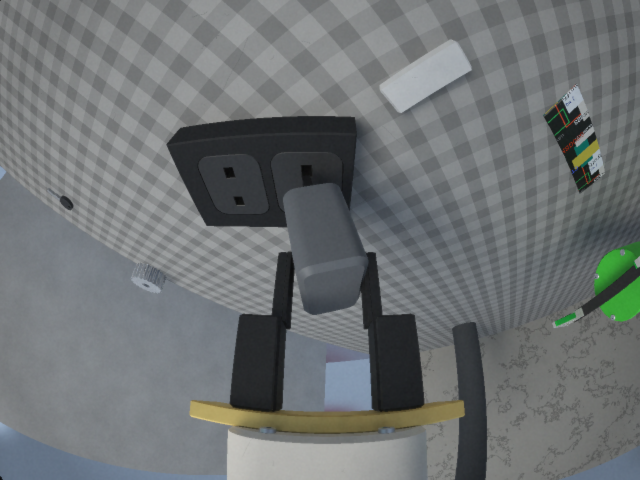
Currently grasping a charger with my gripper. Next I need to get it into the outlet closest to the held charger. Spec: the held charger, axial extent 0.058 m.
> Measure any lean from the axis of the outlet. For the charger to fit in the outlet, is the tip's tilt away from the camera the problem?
Yes
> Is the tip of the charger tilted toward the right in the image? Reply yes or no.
no
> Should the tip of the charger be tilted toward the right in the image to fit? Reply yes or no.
yes
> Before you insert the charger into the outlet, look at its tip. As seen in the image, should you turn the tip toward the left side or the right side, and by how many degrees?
The right side, 14.7 degrees
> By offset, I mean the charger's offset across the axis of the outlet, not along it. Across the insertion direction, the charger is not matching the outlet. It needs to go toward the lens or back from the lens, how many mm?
Toward the lens, 1 mm.
